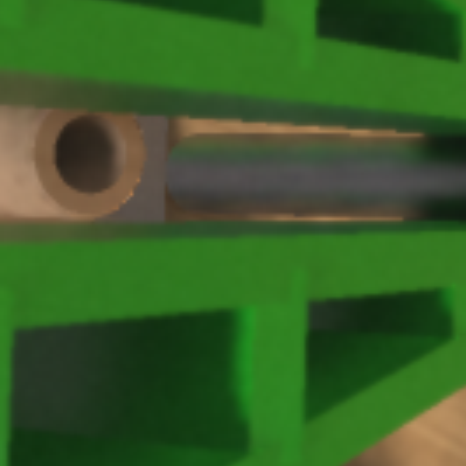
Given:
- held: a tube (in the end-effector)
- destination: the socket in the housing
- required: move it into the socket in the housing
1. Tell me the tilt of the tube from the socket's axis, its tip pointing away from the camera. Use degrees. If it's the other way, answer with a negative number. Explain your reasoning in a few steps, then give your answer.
If it were straight, the tube would be seen about 42° from end-on
It's seen about 42° from end-on
Its tail end leans 42 - 42 = 0°
Final answer: 0
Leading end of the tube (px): (200, 173)
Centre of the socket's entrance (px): (91, 154)
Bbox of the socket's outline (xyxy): [54, 114, 126, 193]
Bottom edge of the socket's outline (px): (90, 193)
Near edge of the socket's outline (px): (53, 153)
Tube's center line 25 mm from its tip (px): (433, 177)
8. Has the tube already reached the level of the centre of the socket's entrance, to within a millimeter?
No
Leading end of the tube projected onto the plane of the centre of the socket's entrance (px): (92, 171)
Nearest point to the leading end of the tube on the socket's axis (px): (198, 155)
